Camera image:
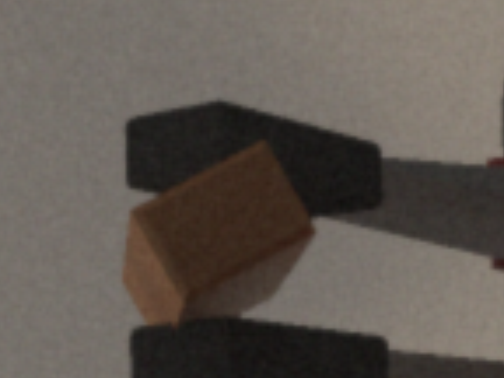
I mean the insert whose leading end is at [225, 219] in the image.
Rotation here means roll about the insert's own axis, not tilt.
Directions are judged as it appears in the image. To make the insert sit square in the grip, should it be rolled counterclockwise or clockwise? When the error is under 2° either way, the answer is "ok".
clockwise
